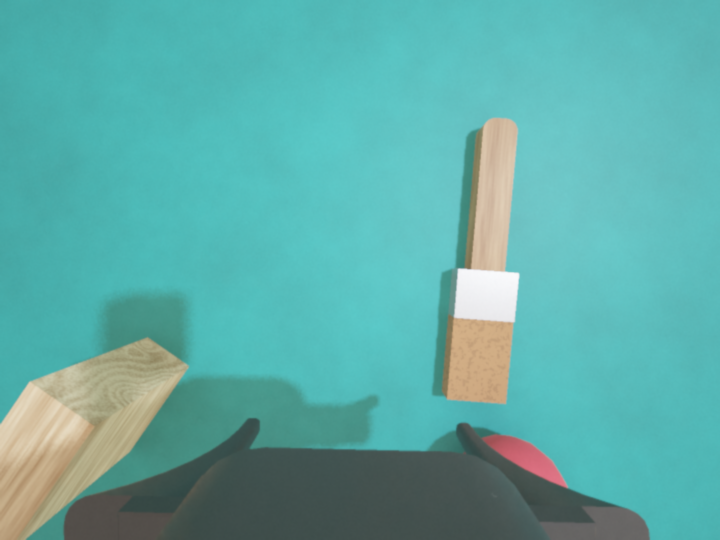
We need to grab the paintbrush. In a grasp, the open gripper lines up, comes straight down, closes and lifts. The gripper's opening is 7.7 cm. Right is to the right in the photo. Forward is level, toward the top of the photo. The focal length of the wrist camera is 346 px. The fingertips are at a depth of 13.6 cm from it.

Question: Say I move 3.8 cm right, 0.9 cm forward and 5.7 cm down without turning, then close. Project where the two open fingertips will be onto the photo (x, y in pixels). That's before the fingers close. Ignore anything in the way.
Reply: [358, 359] and [497, 363]

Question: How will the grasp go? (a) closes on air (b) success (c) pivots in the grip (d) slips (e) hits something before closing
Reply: e
